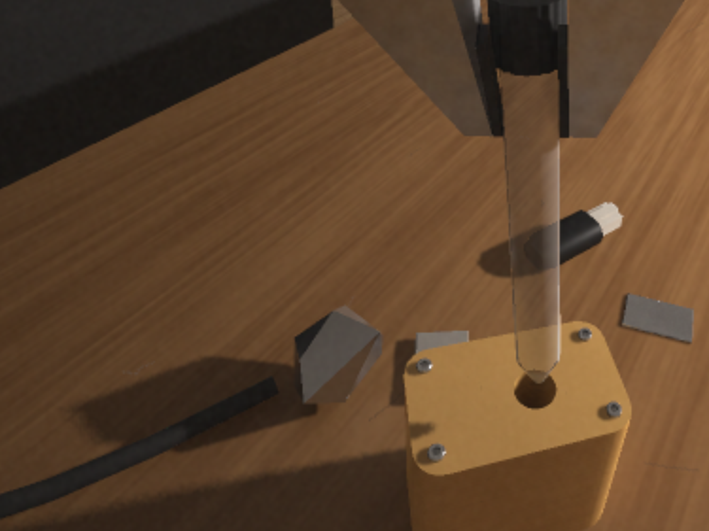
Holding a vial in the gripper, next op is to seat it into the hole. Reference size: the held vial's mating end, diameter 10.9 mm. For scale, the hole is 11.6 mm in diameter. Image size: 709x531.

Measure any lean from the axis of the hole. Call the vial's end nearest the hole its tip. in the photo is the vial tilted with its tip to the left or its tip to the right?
right

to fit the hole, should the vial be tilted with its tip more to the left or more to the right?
left

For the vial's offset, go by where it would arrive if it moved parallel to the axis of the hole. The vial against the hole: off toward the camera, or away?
toward the camera
